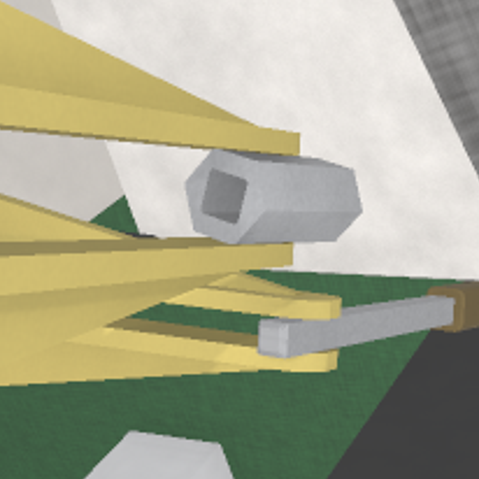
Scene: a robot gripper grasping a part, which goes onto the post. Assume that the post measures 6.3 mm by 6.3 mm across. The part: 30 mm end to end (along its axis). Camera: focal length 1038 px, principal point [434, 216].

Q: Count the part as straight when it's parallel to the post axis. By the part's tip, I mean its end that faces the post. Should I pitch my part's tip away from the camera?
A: No.

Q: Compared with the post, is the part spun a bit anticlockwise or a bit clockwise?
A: clockwise

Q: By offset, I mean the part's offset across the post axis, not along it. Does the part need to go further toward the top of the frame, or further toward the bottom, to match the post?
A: Further toward the bottom

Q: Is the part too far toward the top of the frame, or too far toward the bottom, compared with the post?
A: Too far toward the top

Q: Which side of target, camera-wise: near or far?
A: Near.
